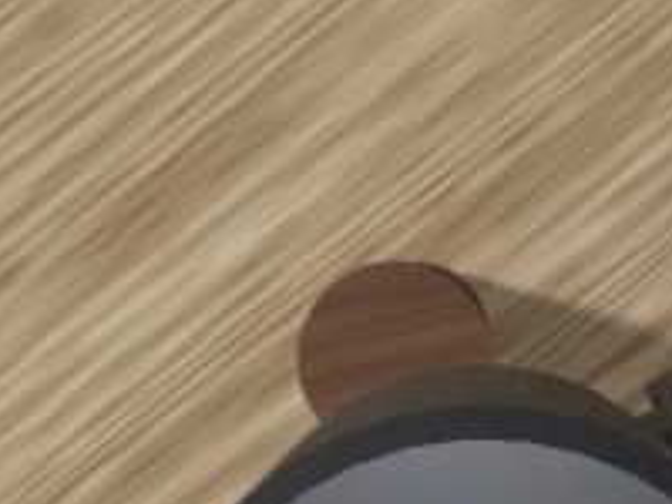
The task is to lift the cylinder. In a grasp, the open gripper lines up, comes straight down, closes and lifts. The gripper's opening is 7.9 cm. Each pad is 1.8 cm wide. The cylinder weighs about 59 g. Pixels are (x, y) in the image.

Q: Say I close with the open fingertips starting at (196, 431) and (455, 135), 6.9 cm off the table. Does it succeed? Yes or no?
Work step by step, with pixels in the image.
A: Way in: clear.
The fingers overlap it by 2.7 cm from their tips.
They meet a corner or a slope.
That's too steep for friction to hold.
Answer: No
